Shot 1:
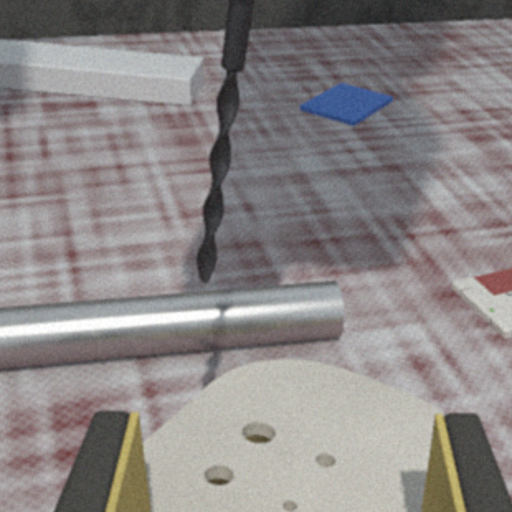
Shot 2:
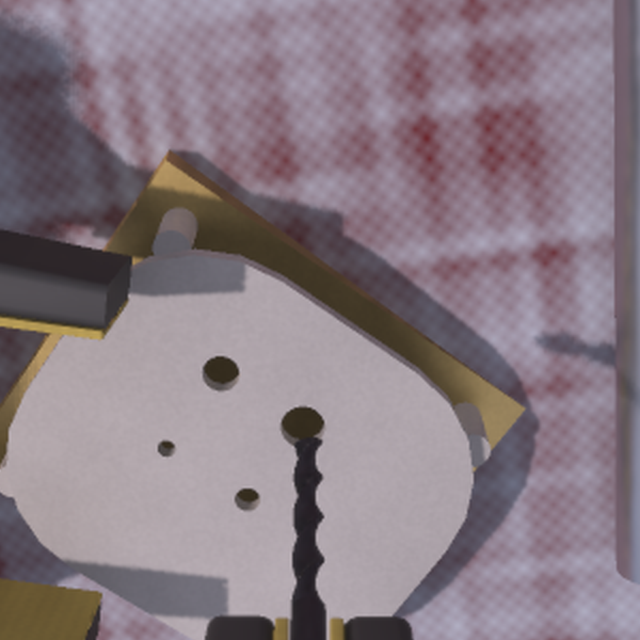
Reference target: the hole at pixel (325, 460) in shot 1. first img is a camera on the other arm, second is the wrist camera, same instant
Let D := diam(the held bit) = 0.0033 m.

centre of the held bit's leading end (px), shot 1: (203, 278)
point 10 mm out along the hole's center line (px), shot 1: (332, 414)
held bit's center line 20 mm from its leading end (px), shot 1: (220, 158)
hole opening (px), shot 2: (247, 499)
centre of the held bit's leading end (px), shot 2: (308, 443)
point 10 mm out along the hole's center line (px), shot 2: (244, 532)
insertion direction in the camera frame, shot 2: [-0.02, -0.42, 0.91]
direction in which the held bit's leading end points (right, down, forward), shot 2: [-0.02, -0.50, 0.87]
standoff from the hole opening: 0.0308 m
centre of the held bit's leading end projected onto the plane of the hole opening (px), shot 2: (309, 351)
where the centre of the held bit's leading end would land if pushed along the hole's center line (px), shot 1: (197, 430)
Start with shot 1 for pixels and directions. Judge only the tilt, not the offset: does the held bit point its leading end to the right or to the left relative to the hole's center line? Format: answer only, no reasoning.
left
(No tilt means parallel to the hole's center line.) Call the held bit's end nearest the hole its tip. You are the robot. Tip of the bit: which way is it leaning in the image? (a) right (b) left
b
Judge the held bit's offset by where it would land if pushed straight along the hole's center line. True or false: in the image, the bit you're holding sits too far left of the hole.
True
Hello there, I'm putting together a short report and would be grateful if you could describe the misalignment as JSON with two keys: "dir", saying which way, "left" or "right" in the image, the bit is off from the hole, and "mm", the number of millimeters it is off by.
{"dir": "left", "mm": 23.0}
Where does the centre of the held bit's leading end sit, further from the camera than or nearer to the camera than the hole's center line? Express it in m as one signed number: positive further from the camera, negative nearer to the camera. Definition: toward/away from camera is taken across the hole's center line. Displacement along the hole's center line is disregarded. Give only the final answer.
0.0051
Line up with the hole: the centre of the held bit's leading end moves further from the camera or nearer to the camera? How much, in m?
0.0051 m nearer
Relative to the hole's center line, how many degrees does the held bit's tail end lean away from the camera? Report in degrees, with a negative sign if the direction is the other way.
1
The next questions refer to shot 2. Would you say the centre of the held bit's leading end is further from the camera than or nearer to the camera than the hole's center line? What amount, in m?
0.0224 m nearer
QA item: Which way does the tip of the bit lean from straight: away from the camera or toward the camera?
The tip leans 5° toward the camera.
